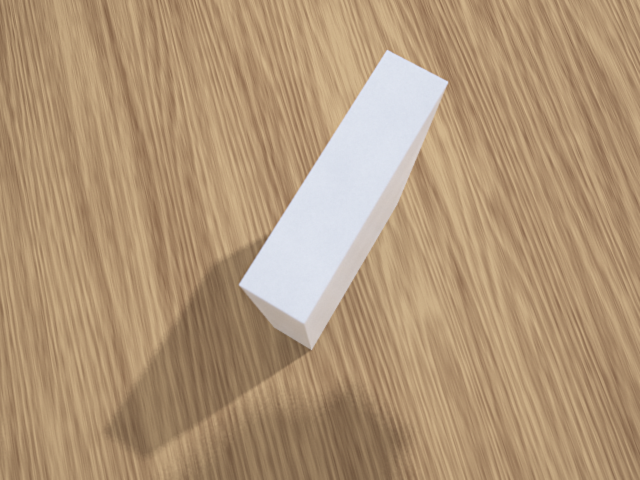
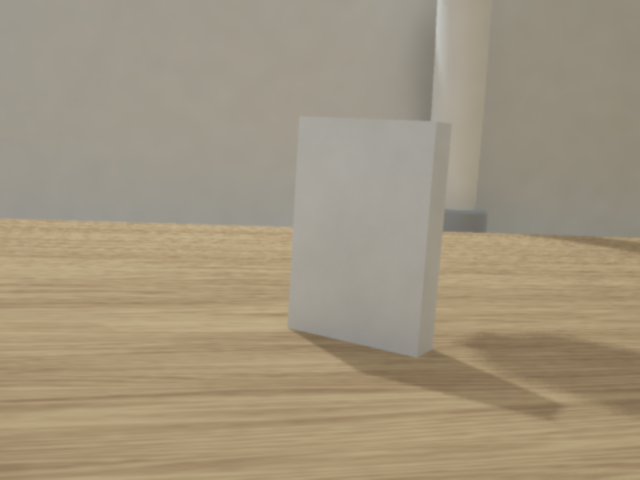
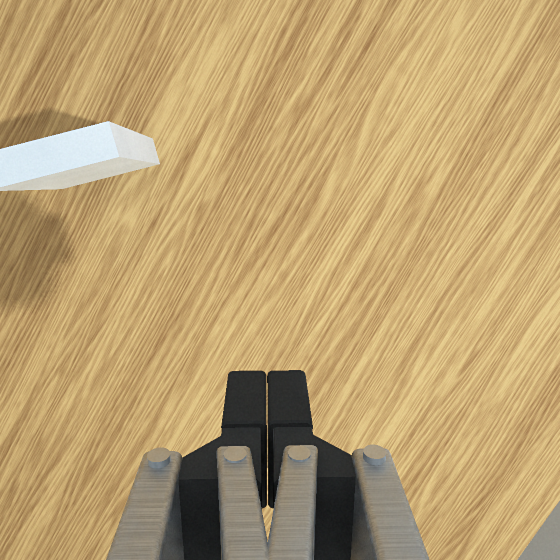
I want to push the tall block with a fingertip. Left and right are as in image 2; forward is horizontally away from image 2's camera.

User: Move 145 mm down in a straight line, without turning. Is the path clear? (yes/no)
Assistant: yes
